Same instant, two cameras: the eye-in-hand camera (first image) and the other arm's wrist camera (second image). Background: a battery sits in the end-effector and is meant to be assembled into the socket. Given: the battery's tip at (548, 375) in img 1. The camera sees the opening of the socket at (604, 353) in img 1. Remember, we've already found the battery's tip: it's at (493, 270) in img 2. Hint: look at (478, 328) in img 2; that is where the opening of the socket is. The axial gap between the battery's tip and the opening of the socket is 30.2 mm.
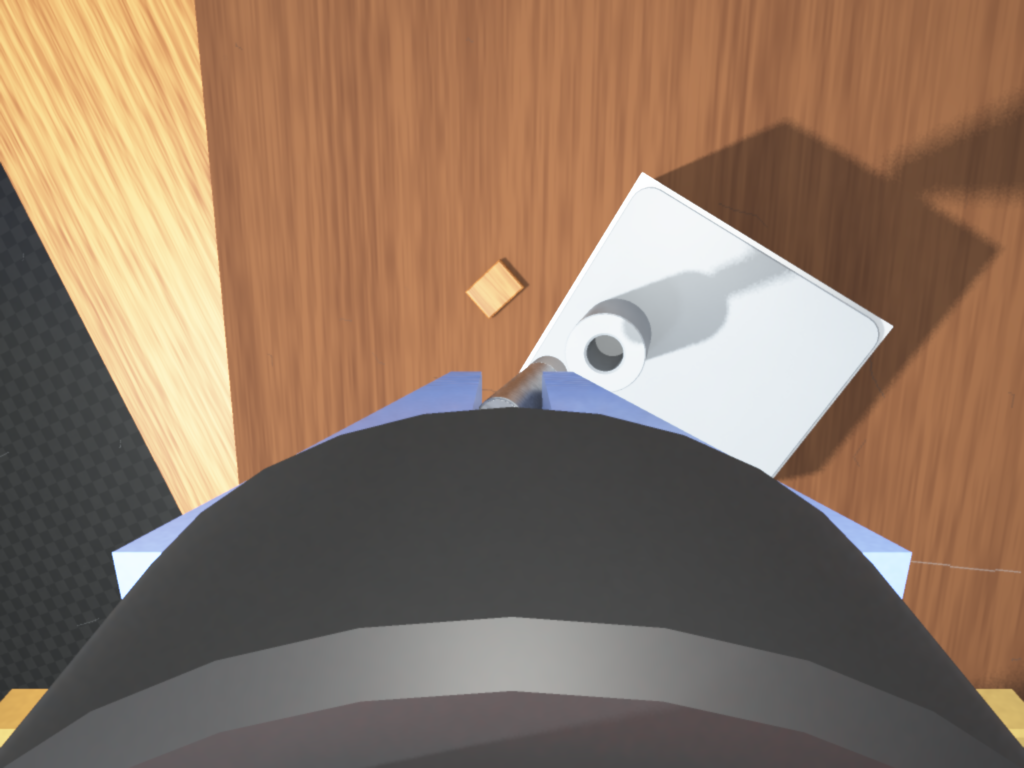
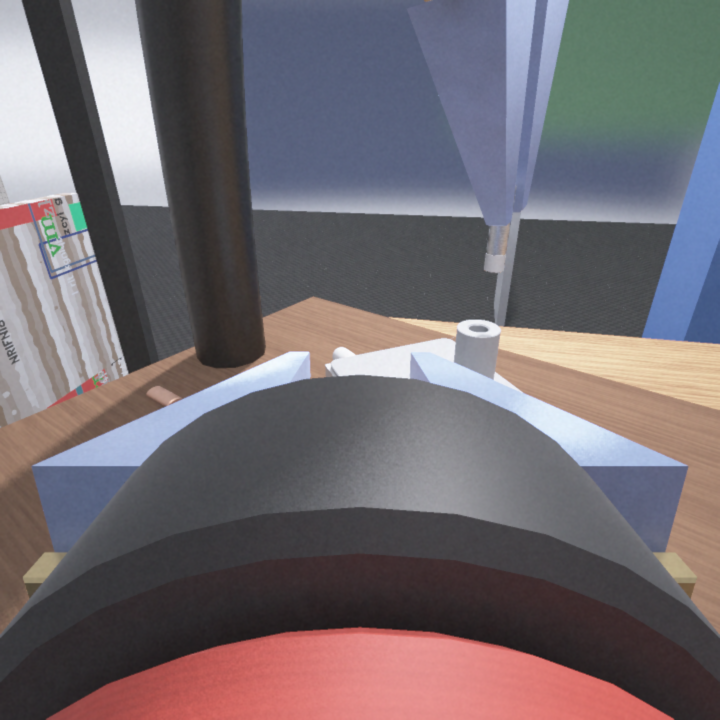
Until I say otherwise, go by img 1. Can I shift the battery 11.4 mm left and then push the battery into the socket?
Not yet. That move goes the wrong way. Tilt the battery's tail end 3° right, pivoting on its leading end. Shift the battery 11.4 mm right. Then slide it straight in.

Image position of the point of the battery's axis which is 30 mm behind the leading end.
(517, 404)

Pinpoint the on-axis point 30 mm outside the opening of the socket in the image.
(592, 376)

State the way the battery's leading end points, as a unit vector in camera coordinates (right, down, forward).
[0.28, -0.23, 0.93]

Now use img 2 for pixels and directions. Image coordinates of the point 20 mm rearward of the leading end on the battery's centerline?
(498, 233)

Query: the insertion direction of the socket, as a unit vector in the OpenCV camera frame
[0.01, 0.88, 0.47]

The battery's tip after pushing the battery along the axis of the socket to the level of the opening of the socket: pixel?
(486, 321)

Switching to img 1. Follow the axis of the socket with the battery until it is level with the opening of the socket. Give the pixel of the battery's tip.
(566, 352)

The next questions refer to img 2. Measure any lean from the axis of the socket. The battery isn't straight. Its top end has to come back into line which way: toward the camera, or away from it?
toward

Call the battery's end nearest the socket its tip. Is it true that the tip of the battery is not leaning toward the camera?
No
